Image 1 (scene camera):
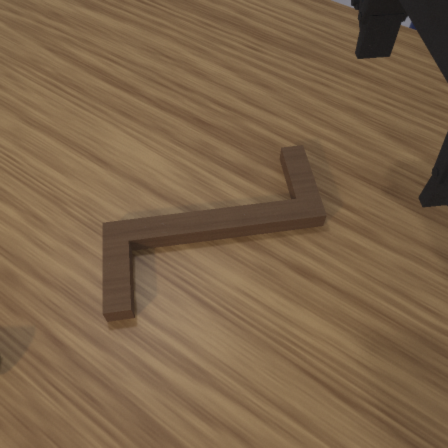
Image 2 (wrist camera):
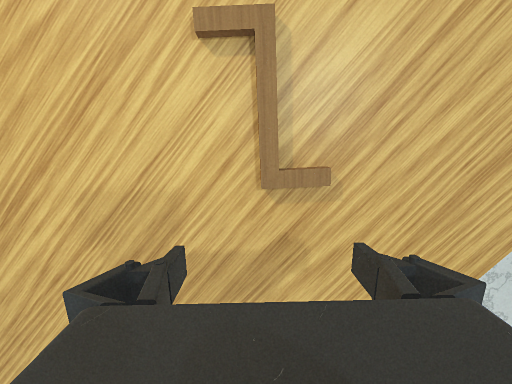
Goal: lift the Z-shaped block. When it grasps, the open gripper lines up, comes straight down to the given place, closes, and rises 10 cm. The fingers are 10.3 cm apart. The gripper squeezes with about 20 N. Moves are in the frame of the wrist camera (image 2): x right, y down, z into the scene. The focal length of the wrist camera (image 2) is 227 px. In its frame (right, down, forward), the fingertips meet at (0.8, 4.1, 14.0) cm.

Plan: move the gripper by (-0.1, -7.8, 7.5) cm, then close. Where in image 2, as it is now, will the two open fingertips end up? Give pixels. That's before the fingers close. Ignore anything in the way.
(209, 154) and (317, 153)

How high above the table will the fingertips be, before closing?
0.7 cm

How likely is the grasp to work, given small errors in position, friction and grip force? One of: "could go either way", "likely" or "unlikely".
likely
